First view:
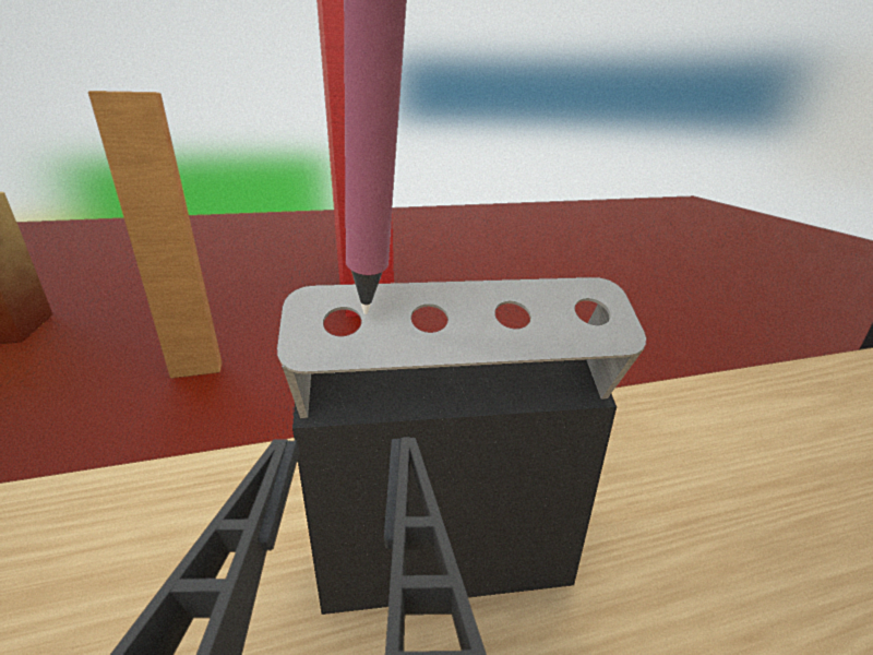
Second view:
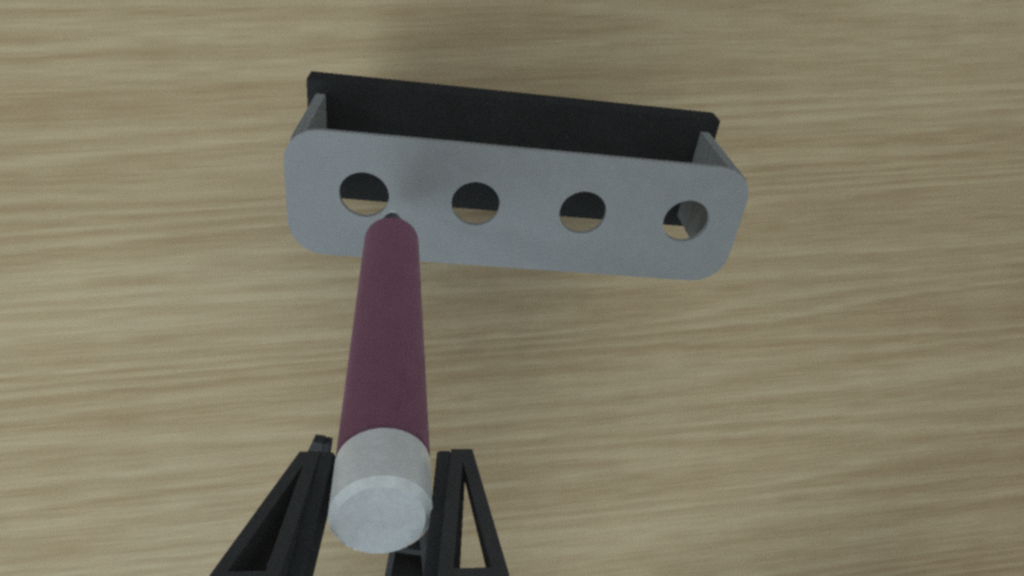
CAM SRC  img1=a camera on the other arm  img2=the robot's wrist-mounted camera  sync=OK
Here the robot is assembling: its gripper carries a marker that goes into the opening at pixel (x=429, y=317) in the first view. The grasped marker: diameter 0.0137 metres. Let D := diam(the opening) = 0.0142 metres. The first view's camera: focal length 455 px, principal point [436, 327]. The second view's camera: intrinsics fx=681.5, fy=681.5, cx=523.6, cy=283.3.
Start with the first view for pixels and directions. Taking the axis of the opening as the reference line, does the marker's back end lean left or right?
Right
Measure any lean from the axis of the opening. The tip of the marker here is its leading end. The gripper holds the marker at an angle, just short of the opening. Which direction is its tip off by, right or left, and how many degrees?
Left, 4 degrees
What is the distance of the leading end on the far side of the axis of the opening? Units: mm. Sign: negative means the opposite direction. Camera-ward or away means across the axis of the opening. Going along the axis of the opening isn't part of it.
-3.1
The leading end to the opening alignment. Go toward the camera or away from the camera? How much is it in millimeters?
3.1 mm away
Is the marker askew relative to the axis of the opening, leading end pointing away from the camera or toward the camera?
Toward
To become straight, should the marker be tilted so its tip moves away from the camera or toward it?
It should be tilted so its tip moves away from the camera.
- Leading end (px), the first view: [365, 313]
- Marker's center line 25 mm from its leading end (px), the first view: [367, 254]
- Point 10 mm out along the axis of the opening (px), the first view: [431, 300]
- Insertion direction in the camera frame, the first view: [-0.07, 0.62, 0.78]
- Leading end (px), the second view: [392, 212]
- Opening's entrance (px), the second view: [475, 204]
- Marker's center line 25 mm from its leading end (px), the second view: [391, 246]
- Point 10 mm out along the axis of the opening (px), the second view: [475, 220]
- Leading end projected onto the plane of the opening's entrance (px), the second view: [394, 202]
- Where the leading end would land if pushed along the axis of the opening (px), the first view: [366, 323]
